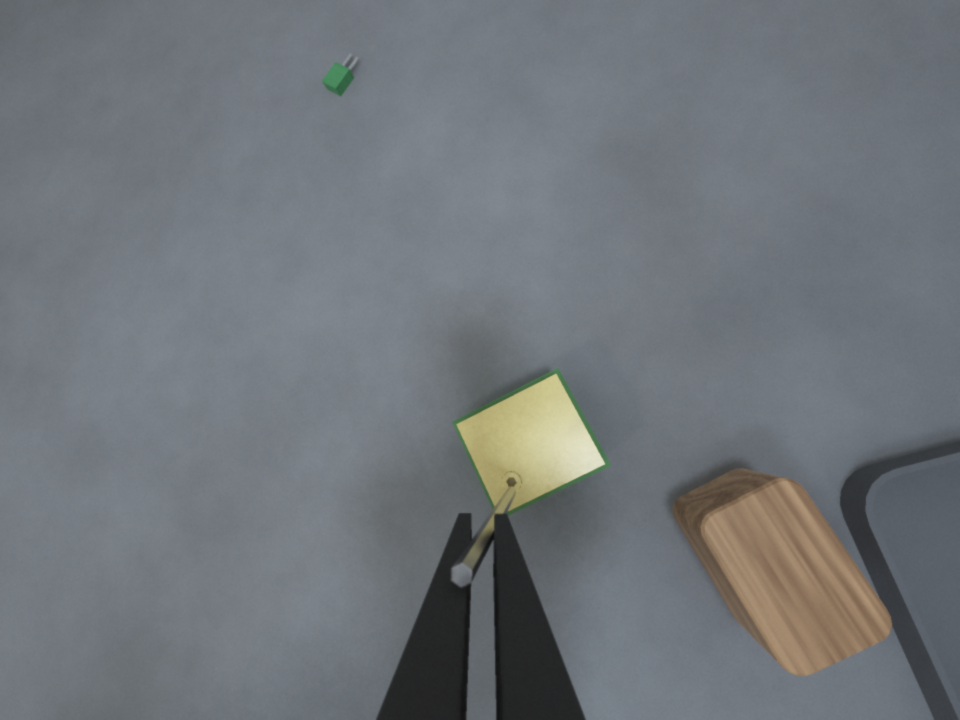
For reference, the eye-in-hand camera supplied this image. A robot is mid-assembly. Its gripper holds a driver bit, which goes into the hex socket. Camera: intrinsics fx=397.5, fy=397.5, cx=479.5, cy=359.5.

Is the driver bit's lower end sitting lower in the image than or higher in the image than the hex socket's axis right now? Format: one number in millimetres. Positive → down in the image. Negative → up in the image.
-1
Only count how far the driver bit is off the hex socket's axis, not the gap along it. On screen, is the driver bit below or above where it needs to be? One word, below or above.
above
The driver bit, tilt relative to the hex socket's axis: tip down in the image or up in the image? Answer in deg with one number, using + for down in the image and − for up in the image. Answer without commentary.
1
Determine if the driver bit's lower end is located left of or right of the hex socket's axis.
Right
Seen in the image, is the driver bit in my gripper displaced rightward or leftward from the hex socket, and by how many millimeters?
Rightward, 2 mm
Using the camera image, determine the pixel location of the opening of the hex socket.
(511, 482)
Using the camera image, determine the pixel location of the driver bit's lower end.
(511, 491)
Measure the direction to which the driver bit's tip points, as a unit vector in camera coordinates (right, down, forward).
[0.17, 0.17, 0.97]
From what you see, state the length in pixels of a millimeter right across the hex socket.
2.6
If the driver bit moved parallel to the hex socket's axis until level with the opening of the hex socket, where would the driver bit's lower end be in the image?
(517, 479)
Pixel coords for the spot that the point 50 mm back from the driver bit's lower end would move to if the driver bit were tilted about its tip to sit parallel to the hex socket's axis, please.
(491, 534)
